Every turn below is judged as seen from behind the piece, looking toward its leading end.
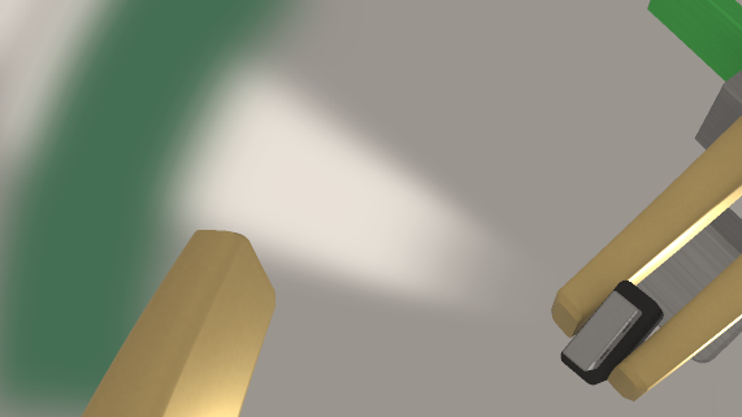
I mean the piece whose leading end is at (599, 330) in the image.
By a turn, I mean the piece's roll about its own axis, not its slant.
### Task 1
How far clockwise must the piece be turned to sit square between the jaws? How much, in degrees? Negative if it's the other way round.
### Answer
-8

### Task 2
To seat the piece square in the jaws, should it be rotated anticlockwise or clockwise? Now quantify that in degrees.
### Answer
Anticlockwise, 8°
